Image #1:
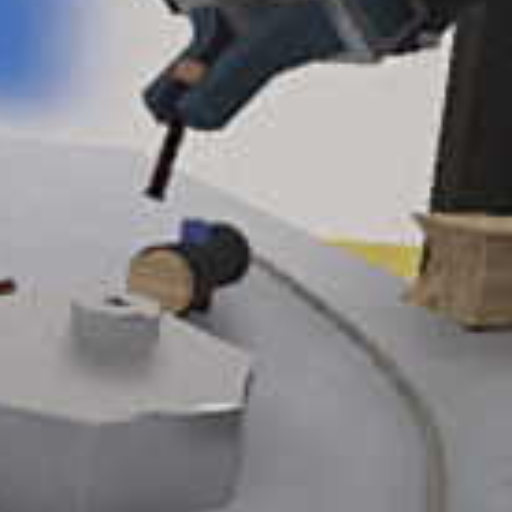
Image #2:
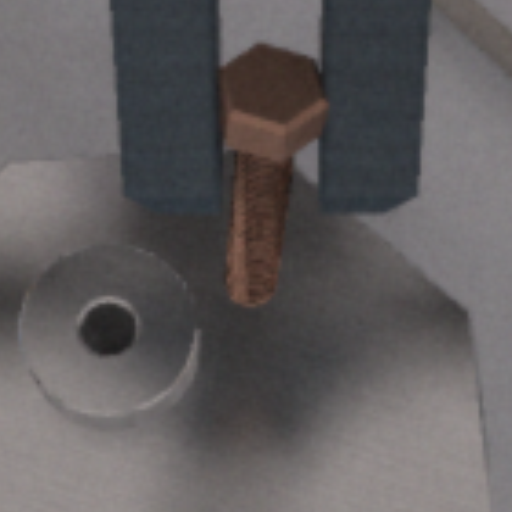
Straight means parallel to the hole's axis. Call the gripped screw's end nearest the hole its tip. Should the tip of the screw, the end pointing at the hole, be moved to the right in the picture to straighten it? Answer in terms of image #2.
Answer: Yes

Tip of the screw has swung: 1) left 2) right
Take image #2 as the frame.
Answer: 1

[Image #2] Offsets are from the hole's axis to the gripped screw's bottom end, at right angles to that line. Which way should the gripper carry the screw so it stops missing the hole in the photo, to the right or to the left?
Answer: It should carry it to the left.

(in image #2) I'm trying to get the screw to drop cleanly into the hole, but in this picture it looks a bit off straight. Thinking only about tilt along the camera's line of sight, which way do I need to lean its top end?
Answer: Toward the camera

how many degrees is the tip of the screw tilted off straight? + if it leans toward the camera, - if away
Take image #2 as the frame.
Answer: +12°

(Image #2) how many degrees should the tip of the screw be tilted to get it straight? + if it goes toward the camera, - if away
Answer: -12°

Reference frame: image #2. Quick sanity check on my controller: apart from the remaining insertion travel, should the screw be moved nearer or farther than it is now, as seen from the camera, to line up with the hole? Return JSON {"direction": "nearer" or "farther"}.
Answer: {"direction": "farther"}

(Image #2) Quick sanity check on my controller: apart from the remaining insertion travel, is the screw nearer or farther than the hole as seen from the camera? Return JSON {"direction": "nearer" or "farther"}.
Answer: {"direction": "nearer"}
